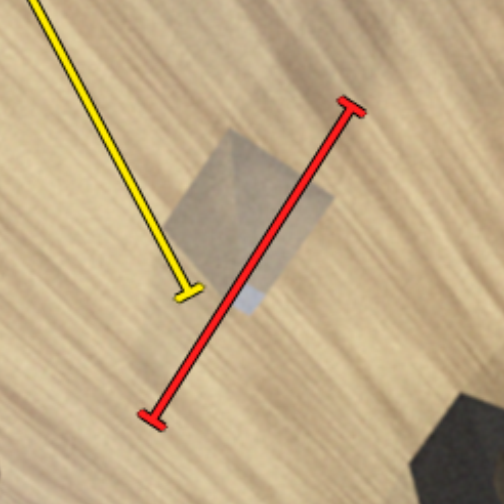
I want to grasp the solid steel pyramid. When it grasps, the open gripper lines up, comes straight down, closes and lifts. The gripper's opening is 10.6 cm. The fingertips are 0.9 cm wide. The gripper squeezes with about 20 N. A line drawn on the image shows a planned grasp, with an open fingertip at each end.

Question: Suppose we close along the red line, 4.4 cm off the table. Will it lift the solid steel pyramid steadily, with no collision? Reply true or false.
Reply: true
